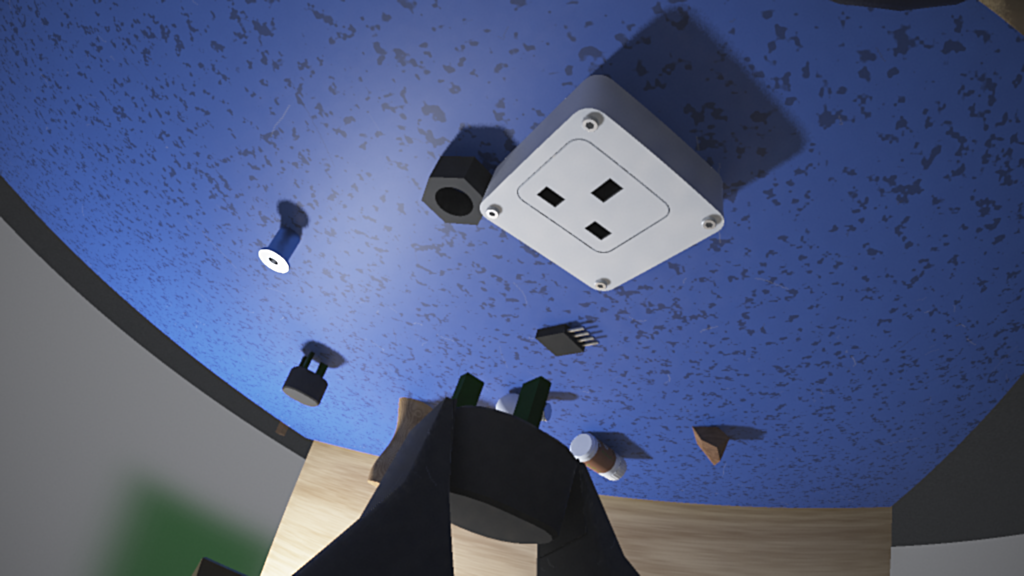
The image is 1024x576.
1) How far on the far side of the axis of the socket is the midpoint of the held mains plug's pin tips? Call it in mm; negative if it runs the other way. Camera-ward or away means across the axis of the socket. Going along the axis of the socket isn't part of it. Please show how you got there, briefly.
Leading end at [521, 388], socket at [592, 201]
Gap along the axis ≈ 67.8 mm
Pushed straight in, it lands at [567, 218]
Its miss has a component of 22.1 px away from the camera
Scale that way ≈ 1.99 px/mm
Offset = 22.1 / 1.99 = 11.1 mm
Final answer: 11.1
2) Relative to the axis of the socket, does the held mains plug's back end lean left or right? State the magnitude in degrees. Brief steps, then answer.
Leading end at [521, 388]
30 mm back along its center line: [489, 484]
If it were straight, that would be at [492, 488]
The difference has a component of 3.4 px left
At about 3.87 px/mm, that's 3.4 / 3.87 = 0.9 mm
Its back end leans asin(0.9 / 30) = 2° that way, so its leading end points right
Final answer: 2° left
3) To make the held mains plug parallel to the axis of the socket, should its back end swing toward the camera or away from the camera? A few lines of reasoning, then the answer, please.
Leading end at [521, 388]
30 mm back along its center line: [489, 484]
If it were straight, that would be at [492, 488]
The difference has a component of 2.2 px toward the camera
At about 0.76 px/mm, that's 2.2 / 0.76 = 2.9 mm
Its back end leans asin(2.9 / 30) = 6° that way, so its leading end points away from the camera
Final answer: away
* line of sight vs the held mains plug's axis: 61°
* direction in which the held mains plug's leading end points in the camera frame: [0.28, -0.73, 0.63]
